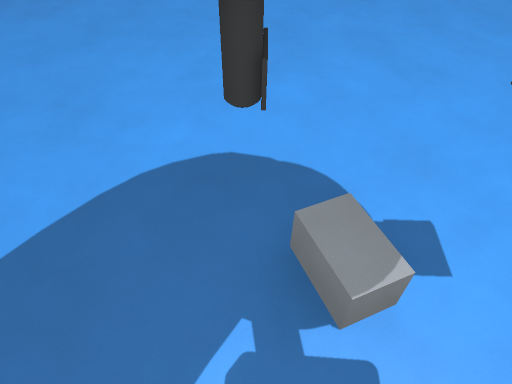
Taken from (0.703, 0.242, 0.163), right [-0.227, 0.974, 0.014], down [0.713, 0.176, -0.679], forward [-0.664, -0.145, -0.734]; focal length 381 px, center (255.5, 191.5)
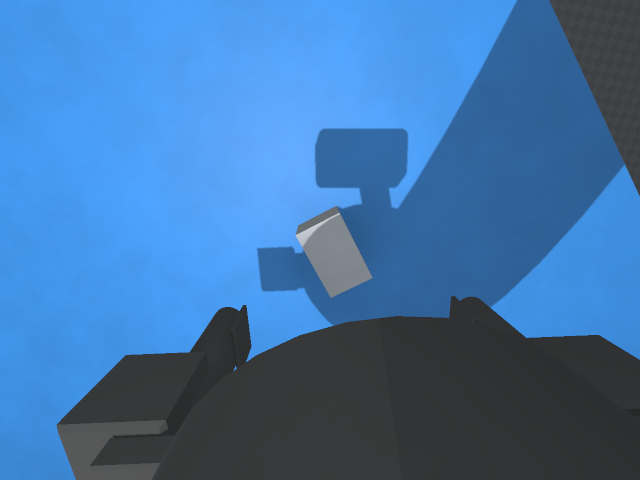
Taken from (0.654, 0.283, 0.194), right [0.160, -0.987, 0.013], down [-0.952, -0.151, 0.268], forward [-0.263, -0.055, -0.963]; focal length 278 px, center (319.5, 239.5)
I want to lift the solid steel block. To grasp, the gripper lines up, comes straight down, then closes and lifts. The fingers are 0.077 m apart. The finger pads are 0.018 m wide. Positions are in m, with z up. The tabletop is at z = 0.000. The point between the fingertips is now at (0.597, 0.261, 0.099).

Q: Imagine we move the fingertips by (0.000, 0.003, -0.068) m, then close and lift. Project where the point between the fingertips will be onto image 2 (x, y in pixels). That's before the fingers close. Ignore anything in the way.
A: (331, 261)

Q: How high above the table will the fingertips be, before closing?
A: 0.031 m

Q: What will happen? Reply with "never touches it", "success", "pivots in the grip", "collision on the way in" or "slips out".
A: never touches it
